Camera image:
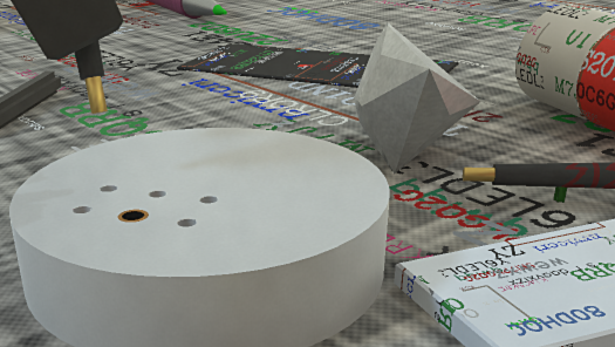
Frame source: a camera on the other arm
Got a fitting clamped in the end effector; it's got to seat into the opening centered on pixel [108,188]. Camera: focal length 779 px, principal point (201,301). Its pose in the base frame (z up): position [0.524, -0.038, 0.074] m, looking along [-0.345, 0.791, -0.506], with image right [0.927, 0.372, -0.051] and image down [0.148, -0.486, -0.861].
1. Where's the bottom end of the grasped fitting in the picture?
(99,112)

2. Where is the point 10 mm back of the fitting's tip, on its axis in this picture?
(90,67)

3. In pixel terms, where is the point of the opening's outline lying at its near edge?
(109,191)

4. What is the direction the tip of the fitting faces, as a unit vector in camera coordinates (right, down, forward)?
[0.18, 0.96, 0.21]

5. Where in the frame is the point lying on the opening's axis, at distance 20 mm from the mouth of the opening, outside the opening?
(98,101)

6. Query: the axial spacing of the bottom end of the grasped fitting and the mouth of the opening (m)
0.0155 m

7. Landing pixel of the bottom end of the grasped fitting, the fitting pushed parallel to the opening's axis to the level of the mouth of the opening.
(107,177)

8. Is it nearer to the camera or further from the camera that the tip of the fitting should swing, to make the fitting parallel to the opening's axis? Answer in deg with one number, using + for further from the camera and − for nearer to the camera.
19.1

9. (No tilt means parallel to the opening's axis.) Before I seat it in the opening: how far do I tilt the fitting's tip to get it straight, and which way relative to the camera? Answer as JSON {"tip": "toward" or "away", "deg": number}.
{"tip": "away", "deg": 19.1}

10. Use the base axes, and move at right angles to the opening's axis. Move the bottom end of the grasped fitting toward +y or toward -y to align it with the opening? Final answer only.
-y

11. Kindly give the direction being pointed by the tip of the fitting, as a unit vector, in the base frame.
[0.24, -0.24, -0.94]

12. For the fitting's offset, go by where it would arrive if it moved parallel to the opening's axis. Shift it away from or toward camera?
Toward

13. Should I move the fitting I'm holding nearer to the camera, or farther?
I should move it nearer.

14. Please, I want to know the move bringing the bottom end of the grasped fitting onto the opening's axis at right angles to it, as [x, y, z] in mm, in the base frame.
[3.6, -6.1, 0.0]

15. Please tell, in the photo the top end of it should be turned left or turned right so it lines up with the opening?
right

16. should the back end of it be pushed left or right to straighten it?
right

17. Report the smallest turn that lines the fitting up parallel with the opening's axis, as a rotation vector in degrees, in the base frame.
[14, 14, 0]
